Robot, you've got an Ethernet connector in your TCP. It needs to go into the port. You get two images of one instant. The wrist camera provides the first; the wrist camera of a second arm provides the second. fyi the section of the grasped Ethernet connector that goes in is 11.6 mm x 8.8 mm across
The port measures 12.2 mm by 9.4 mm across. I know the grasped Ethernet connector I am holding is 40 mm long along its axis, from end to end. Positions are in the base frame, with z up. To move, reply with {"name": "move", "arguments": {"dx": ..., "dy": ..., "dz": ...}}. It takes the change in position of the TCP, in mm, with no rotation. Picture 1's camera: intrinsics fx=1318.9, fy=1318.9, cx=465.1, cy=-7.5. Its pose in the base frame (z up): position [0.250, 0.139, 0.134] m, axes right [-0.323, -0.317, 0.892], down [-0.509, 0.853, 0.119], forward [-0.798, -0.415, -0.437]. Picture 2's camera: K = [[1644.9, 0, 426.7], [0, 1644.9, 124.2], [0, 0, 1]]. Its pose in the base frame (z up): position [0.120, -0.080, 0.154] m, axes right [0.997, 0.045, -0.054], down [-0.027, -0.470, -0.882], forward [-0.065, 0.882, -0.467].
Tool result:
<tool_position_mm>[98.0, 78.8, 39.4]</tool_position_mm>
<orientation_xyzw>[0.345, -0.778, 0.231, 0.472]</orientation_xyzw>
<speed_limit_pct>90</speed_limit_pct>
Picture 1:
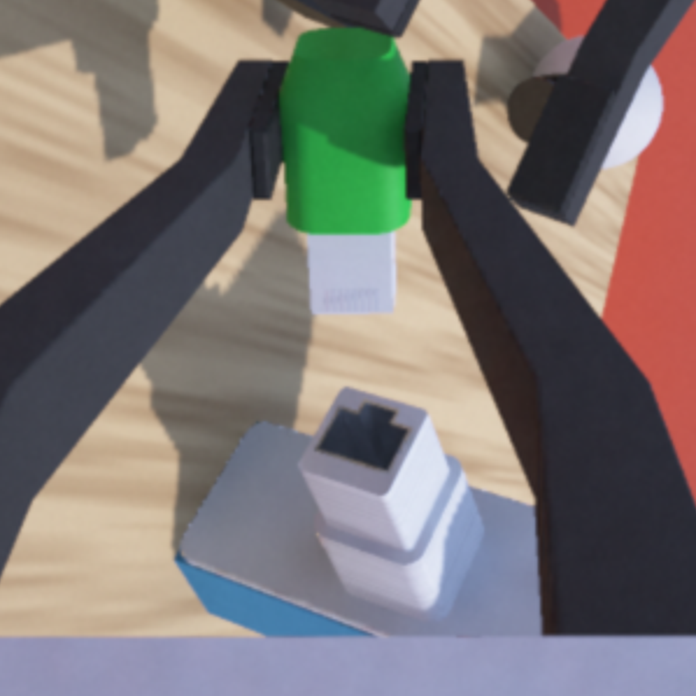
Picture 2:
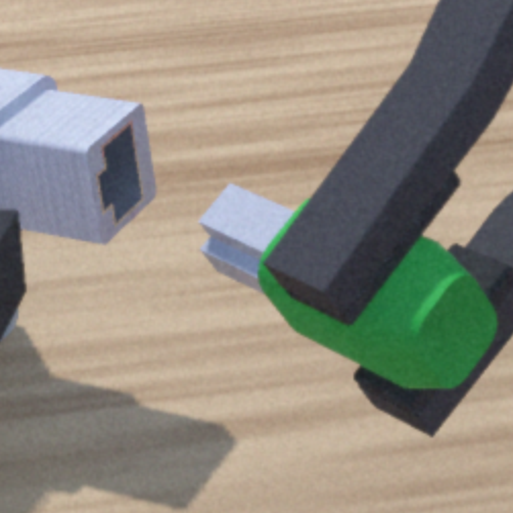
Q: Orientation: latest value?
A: [0.345, -0.778, 0.231, 0.472]
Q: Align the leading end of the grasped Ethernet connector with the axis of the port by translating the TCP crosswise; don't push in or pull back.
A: {"name": "move", "arguments": {"dx": 2.9, "dy": 8.2, "dz": -0.2}}
